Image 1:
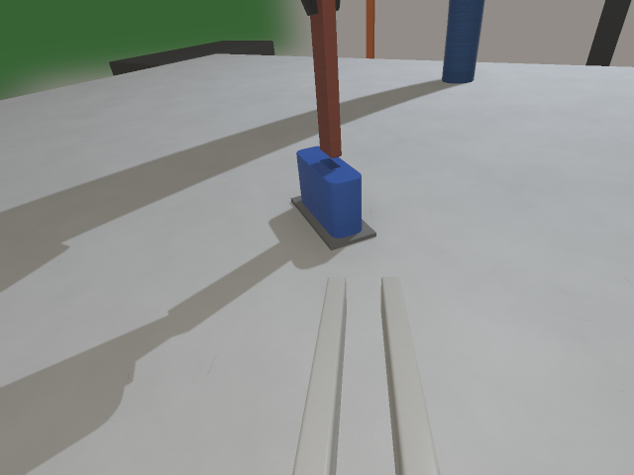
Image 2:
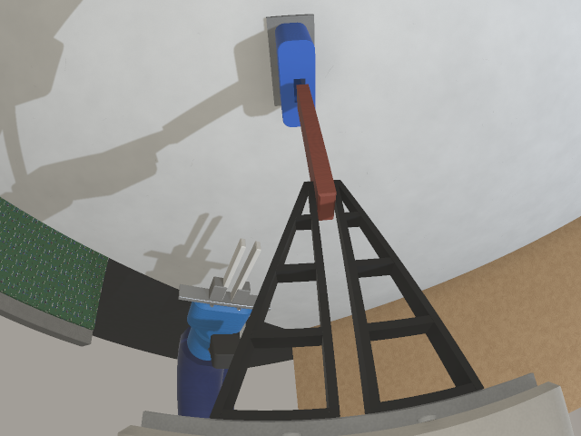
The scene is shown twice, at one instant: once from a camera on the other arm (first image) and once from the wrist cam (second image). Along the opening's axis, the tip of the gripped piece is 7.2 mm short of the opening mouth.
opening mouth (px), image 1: (329,163)
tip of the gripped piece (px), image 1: (330,153)
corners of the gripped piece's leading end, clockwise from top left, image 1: (321,150), (329,148), (339,156), (331,158)
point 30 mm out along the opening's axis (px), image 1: (327,121)
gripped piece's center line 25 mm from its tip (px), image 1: (328,117)
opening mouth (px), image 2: (299,90)
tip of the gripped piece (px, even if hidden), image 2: (302,95)
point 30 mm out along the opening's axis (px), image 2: (304,113)
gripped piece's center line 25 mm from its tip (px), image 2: (307,115)
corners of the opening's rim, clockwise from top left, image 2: (293,79), (305,78), (305,101), (294,102)
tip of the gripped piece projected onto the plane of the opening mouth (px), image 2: (301,90)
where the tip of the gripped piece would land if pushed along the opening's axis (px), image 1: (331,163)
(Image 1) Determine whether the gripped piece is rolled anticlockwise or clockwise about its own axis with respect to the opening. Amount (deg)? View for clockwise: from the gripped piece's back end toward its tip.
0°
